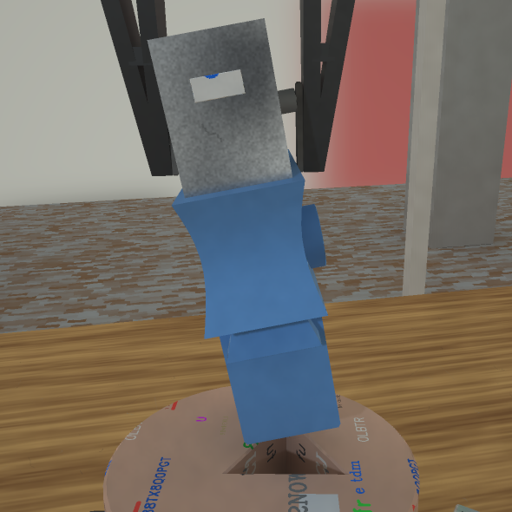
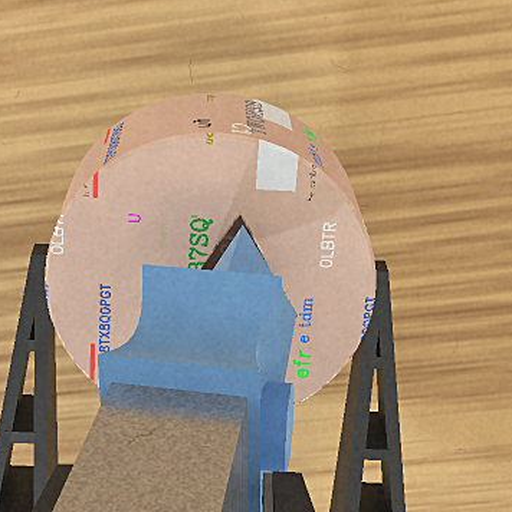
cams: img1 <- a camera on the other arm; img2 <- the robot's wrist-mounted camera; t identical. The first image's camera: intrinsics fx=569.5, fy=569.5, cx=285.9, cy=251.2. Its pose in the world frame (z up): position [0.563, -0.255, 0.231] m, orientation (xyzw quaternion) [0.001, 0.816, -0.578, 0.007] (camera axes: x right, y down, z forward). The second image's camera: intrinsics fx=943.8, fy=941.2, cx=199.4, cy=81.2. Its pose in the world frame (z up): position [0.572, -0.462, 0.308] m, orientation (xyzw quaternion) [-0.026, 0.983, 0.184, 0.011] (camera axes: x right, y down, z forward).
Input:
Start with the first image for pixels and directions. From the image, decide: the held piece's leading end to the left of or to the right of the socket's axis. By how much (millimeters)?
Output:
1.1 mm right
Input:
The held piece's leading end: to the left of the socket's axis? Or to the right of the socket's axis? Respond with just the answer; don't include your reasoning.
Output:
right
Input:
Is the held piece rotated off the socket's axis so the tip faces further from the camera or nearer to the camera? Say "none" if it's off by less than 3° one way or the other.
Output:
none
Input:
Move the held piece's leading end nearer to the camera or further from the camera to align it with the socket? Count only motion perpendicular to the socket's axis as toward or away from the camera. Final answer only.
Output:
nearer
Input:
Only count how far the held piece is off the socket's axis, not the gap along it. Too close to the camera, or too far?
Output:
Too far.
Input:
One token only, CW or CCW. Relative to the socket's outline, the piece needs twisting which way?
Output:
CW
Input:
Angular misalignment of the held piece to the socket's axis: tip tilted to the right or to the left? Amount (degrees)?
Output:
10° right
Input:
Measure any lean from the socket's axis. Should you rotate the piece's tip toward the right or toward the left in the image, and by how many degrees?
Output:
Toward the left, 10°
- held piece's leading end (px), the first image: (291,420)
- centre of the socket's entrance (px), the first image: (285,451)
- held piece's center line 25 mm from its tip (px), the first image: (270,318)
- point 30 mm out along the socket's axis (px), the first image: (286,324)
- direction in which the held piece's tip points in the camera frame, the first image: [0.18, 0.94, 0.30]
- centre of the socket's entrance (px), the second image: (235,280)
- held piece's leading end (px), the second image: (243,278)
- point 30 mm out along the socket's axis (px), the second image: (240,370)
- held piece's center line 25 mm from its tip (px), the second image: (221,355)
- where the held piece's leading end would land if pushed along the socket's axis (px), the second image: (242,264)
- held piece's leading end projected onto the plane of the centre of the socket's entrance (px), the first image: (291,441)
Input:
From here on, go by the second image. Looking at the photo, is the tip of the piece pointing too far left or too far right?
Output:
It's pointing too far right.
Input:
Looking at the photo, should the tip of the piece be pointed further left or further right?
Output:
It should be pointed further left.
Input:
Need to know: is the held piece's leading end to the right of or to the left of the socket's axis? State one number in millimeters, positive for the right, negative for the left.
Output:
1.5
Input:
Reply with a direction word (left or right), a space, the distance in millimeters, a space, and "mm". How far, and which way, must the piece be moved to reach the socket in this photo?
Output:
left 1.5 mm
